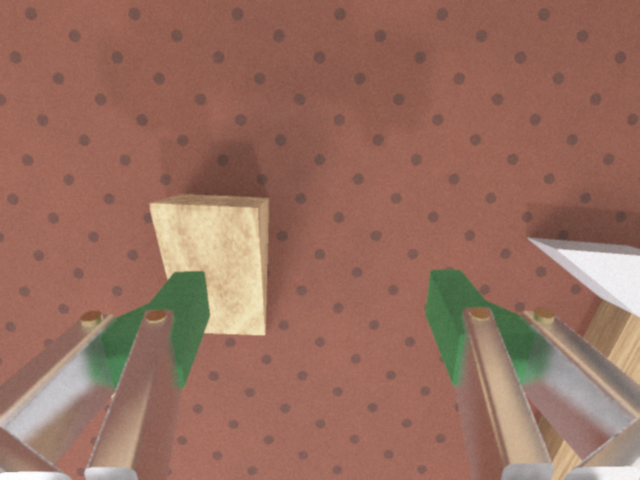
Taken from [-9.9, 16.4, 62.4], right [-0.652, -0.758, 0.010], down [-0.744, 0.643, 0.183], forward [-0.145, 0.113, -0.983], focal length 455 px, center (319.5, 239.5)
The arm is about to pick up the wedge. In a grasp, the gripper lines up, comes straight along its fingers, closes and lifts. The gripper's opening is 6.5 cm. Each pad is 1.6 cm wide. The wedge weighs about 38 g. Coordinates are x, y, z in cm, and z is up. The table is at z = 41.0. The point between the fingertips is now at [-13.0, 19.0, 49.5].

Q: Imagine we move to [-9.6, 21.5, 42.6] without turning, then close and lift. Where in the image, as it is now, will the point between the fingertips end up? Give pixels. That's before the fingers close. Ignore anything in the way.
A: [220, 226]

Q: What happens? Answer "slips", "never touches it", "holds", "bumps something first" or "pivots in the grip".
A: holds
